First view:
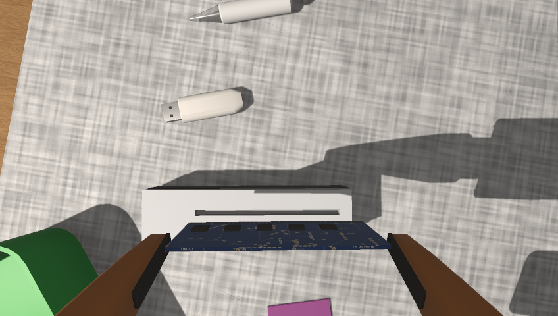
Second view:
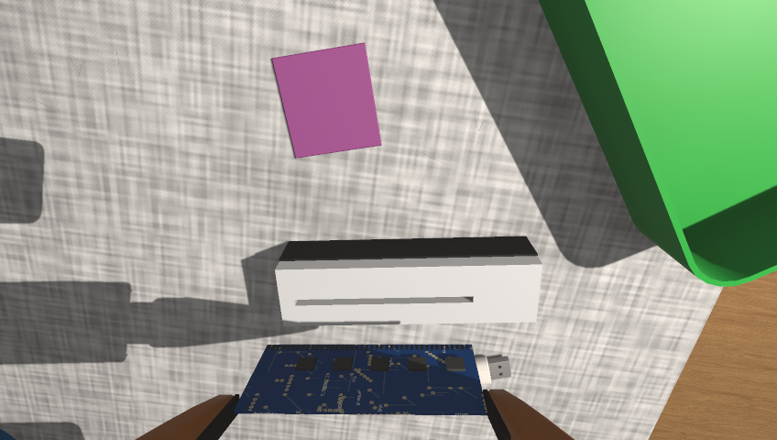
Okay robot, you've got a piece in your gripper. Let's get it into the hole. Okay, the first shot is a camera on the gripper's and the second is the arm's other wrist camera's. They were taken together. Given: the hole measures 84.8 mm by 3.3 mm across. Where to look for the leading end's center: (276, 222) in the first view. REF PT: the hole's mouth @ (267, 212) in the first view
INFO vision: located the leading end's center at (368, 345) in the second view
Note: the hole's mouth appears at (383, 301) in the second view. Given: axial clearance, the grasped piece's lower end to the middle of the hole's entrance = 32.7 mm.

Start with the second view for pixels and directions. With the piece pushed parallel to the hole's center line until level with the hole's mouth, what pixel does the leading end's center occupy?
(372, 301)
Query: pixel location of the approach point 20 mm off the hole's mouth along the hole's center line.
(382, 326)
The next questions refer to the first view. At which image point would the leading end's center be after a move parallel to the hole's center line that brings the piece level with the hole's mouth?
(276, 212)
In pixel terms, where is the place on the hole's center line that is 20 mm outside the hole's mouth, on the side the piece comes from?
(266, 218)
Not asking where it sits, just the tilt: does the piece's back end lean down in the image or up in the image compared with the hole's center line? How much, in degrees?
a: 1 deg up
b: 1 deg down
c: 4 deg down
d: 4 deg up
c
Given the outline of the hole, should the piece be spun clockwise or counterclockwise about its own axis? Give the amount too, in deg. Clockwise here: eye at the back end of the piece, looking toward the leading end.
0 deg
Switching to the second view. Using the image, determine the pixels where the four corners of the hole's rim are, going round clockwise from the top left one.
(295, 299), (472, 296), (472, 302), (295, 305)
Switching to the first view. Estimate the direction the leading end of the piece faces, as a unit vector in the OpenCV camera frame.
[-0.04, -0.05, 1.00]
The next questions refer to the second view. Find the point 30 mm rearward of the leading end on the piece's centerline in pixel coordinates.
(360, 397)
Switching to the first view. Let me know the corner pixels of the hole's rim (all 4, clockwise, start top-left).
(195, 210), (339, 209), (339, 215), (195, 215)
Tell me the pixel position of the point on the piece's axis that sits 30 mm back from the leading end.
(278, 242)
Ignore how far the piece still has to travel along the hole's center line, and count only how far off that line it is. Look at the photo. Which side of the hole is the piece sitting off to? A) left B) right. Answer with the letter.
B
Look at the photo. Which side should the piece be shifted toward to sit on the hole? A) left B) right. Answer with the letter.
A
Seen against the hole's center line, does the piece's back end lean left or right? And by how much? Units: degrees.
Right, 1 deg
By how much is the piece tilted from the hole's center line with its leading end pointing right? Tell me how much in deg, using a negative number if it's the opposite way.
-1
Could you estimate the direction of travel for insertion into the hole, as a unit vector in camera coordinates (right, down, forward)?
[-0.01, 0.02, 1.00]
